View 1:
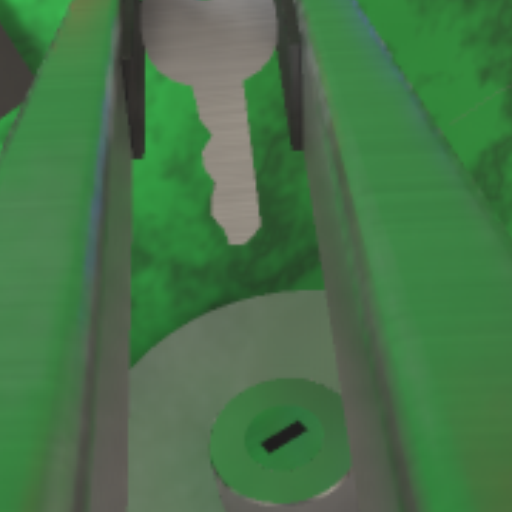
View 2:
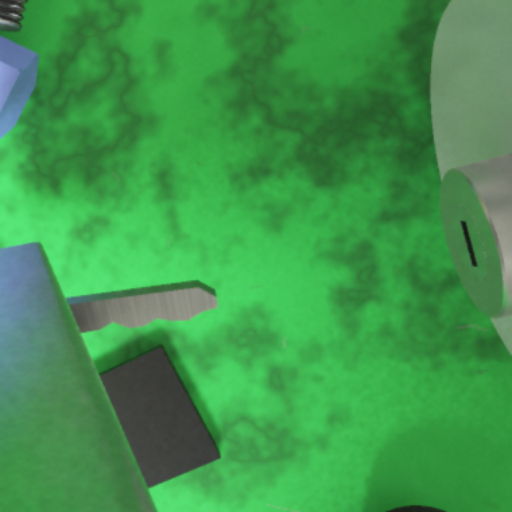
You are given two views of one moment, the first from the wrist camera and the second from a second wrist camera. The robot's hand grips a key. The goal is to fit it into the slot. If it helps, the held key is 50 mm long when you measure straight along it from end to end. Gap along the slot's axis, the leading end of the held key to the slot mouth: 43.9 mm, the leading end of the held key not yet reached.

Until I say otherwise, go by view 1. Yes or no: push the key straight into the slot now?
No. Swing the key's rear end 5° to the left and 4° nearer to the camera, pivoting on its leading end. Roll it 29° anticlockwise, as seen from its rear end. Shift the key 1.5 mm nearer to the camera. Then guide it straight in.
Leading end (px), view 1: (237,239)
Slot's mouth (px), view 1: (284,437)
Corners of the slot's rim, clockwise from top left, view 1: (259,443), (298,419), (308,430), (268,454)
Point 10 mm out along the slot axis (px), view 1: (274,396)
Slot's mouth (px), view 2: (469,243)
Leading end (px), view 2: (216,298)
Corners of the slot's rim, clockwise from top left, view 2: (460,221), (466,221), (478,267), (472,266)
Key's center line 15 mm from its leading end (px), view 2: (139,308)
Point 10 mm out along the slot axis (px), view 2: (408,258)
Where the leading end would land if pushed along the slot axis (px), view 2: (465,240)
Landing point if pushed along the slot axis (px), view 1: (282,430)
